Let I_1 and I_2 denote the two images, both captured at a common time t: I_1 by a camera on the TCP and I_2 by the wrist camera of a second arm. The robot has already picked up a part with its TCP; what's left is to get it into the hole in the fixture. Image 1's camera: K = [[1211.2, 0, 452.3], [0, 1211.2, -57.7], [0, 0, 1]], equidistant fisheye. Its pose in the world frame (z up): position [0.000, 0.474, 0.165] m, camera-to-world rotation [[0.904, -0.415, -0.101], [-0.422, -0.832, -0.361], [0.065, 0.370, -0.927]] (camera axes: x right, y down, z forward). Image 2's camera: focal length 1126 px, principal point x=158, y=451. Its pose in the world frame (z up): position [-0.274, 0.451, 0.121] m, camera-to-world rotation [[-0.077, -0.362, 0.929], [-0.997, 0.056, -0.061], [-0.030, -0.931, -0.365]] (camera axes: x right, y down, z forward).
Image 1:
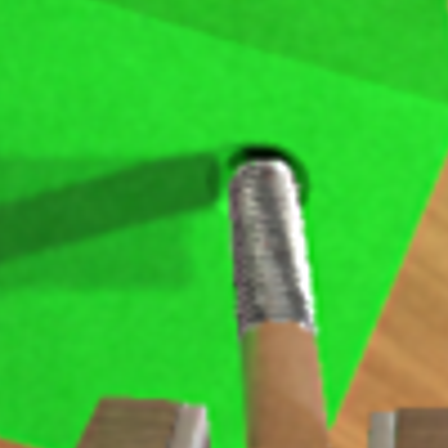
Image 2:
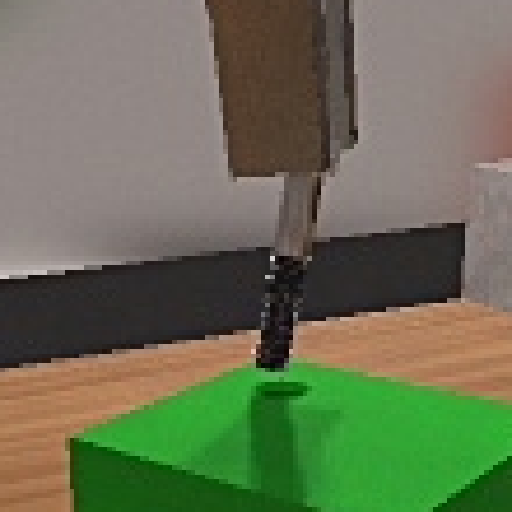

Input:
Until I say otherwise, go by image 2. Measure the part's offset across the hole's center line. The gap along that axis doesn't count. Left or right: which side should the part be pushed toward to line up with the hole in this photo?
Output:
right
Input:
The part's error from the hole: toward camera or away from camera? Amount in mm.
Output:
Away from camera, 1.7 mm.
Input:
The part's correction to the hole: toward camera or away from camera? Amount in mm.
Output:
Toward camera, 1.7 mm.
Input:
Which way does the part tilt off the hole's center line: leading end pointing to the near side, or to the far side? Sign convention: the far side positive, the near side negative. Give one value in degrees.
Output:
-4.3
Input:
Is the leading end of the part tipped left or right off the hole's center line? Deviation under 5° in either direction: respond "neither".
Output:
Left
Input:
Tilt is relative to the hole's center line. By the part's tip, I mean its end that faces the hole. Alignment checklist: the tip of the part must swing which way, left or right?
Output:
right
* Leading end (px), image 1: x=262, y=184
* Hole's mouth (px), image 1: x=258, y=185
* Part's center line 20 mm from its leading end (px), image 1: x=274, y=312
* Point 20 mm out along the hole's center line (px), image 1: x=245, y=289
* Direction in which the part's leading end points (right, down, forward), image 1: [-0.18, -0.49, 0.85]
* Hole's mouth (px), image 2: x=281, y=389
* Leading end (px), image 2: x=270, y=367
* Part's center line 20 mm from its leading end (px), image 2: x=286, y=275
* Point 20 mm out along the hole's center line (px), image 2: x=282, y=297
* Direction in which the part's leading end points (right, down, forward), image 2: [-0.14, 0.94, 0.31]
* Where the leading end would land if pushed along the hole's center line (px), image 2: x=270, y=386
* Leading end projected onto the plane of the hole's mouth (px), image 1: x=265, y=164
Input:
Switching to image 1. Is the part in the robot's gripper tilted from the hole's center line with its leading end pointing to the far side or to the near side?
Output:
Near side
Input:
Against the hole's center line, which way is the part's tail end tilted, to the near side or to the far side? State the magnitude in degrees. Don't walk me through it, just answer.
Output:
Far side, 6.8°
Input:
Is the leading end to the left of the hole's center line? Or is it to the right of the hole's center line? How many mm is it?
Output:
Right, 0.4 mm
